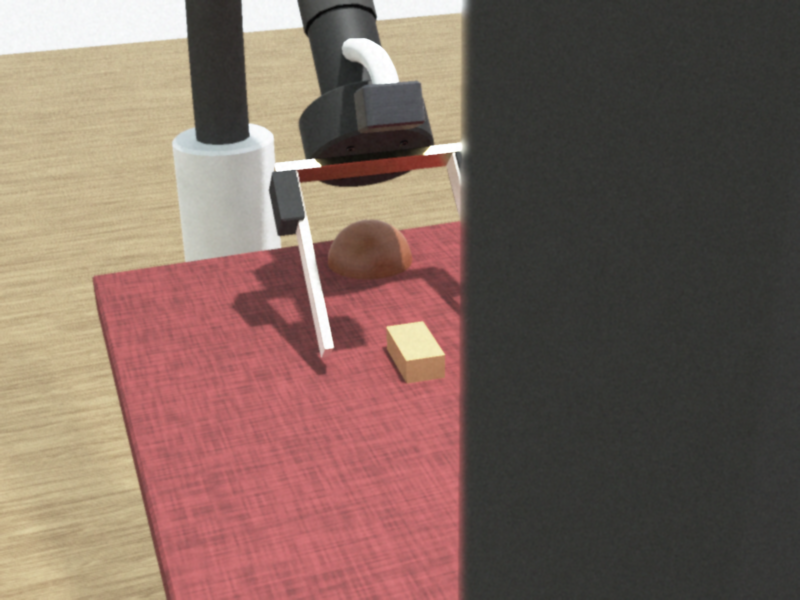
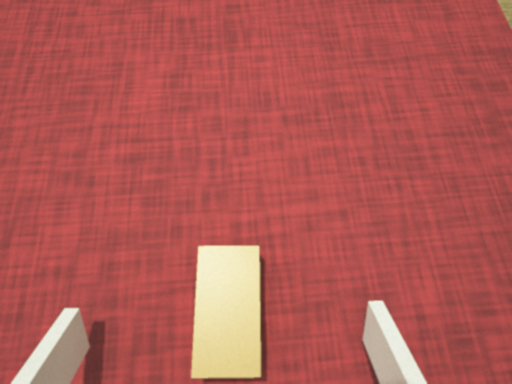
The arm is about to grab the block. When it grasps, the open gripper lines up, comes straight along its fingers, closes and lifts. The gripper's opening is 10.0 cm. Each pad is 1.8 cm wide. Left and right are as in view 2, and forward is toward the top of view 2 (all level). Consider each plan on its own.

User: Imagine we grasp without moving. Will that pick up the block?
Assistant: Yes

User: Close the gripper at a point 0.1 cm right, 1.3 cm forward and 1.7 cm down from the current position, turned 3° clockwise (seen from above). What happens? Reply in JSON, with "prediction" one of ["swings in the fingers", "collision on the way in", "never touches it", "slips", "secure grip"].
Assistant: {"prediction": "collision on the way in"}

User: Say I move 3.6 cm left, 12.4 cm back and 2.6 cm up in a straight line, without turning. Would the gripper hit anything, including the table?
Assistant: No

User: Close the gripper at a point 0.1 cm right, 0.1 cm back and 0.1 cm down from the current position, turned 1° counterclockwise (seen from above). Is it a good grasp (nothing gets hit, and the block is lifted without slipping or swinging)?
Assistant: Yes.

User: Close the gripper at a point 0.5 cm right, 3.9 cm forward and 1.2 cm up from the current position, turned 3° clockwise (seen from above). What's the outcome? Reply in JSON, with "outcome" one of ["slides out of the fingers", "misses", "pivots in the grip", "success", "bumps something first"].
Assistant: {"outcome": "misses"}

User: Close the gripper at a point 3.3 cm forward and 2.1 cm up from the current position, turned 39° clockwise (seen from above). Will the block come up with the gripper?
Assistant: No

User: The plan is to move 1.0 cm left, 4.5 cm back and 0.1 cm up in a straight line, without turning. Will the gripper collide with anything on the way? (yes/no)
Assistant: no

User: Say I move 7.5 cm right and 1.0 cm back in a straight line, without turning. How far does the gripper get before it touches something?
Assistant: About 4.0 cm
